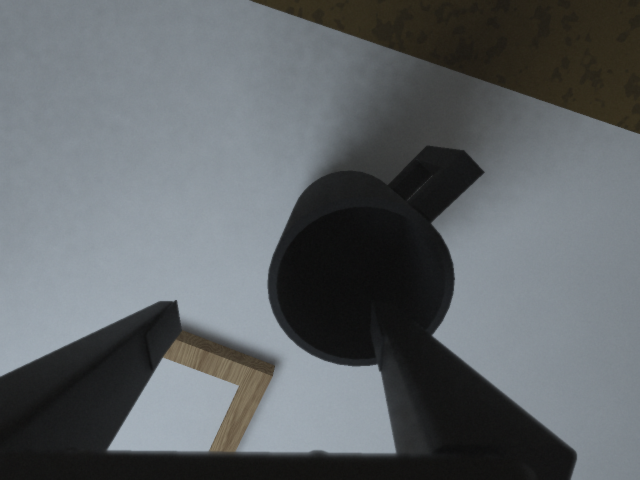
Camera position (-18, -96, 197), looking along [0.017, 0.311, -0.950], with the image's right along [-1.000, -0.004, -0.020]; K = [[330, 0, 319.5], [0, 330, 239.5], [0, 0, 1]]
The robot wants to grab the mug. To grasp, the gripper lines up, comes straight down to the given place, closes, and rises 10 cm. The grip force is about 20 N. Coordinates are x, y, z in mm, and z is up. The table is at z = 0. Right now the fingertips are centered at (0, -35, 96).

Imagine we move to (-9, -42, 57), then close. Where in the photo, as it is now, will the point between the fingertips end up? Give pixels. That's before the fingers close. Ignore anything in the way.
(305, 257)

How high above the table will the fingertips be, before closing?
57 mm

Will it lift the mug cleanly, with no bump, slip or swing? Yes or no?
Yes
